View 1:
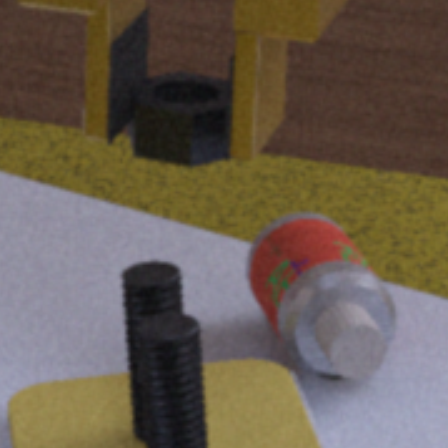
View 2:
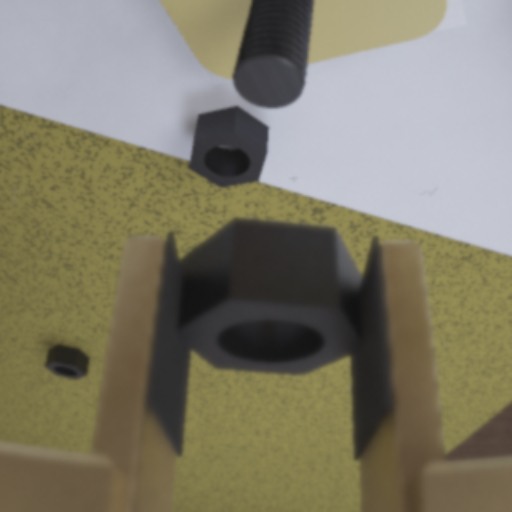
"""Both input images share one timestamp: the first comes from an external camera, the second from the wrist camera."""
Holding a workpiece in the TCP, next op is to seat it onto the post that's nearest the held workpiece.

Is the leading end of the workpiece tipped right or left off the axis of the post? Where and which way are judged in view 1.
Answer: Left
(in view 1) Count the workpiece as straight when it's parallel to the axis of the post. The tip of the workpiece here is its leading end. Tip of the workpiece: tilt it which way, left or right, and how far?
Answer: 6° to the right
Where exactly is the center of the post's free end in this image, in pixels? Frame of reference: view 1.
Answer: (168, 324)
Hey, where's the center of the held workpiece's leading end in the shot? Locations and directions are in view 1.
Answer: (184, 145)
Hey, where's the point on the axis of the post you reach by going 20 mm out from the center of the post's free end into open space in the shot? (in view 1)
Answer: (161, 222)
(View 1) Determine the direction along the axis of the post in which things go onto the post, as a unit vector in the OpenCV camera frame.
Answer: [0.06, 0.94, 0.34]
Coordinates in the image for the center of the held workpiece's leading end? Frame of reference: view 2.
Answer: (272, 265)
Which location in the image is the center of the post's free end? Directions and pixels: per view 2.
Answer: (268, 84)
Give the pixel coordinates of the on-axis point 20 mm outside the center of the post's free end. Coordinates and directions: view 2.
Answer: (250, 181)
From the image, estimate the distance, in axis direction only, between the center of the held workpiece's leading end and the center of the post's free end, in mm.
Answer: 34.2 mm
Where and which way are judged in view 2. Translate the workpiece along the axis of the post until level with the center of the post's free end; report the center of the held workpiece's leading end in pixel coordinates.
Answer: (297, 77)
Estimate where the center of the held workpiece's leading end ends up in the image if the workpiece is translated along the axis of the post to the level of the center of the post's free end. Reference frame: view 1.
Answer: (195, 321)
